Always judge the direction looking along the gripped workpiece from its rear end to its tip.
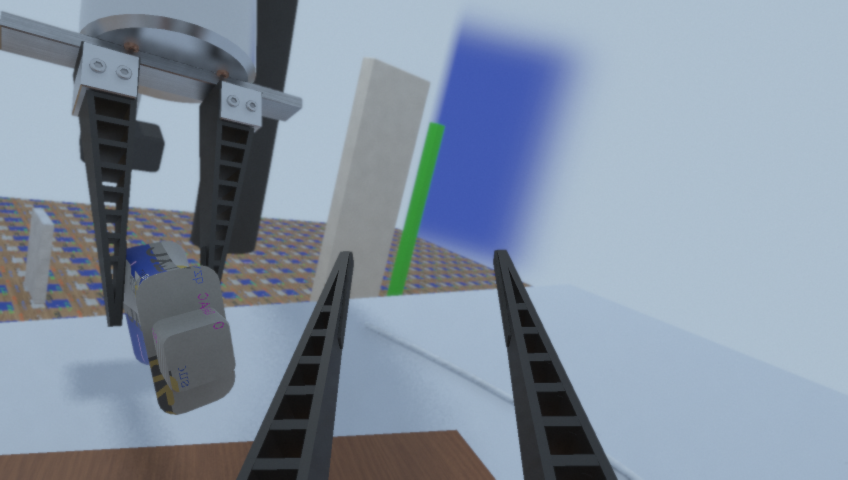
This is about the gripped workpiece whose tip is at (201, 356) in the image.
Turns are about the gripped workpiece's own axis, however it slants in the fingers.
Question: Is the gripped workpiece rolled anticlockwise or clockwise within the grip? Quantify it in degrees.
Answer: 16° clockwise

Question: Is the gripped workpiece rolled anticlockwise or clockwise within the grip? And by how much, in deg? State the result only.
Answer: 16° clockwise

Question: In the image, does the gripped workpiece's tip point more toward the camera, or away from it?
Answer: toward
